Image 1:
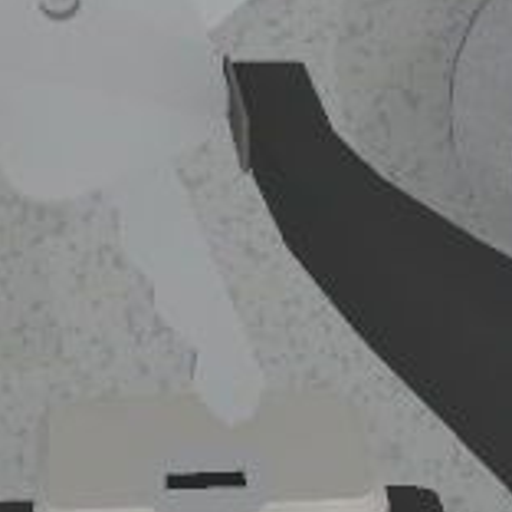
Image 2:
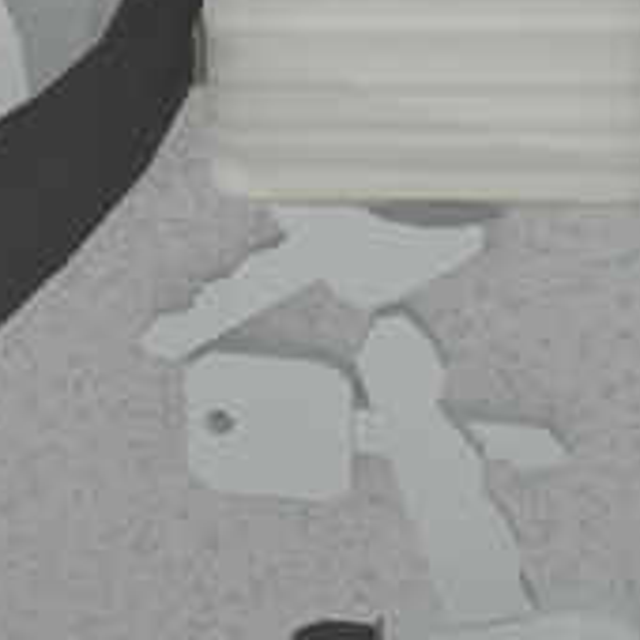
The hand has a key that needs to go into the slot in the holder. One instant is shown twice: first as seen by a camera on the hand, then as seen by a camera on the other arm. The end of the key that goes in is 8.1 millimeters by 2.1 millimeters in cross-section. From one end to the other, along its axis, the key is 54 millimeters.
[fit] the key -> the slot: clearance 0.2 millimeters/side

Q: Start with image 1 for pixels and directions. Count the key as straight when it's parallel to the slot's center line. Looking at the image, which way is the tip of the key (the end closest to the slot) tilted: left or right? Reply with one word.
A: right

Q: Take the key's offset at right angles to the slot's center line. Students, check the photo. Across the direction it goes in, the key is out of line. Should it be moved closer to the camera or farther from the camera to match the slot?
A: Farther

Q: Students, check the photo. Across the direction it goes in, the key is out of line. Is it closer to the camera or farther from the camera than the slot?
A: Closer

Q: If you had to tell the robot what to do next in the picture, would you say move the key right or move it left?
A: I'd say move it left.

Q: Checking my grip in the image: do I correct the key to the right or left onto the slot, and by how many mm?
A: Left, 4 mm

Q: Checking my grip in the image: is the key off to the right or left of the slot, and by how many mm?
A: Right, 4 mm
